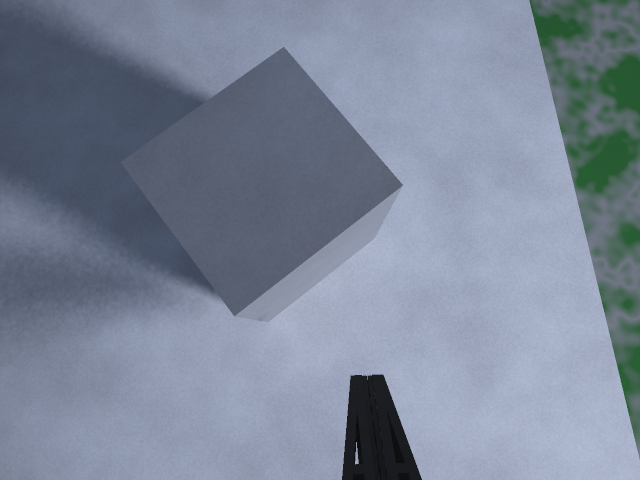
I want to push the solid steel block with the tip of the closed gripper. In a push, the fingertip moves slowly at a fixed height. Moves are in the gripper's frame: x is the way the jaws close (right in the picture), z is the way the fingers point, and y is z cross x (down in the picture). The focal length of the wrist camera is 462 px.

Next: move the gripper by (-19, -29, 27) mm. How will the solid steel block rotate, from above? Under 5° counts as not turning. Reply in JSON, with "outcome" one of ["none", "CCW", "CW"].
{"outcome": "none"}

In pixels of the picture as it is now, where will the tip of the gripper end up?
(296, 250)

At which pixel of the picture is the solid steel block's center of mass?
(274, 208)

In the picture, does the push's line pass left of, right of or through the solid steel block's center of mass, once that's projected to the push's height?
Through it

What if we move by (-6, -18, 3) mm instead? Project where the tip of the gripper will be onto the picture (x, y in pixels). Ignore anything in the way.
(344, 333)

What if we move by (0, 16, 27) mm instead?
(357, 359)

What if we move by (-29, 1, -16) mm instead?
(258, 442)

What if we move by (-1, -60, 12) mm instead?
(364, 173)
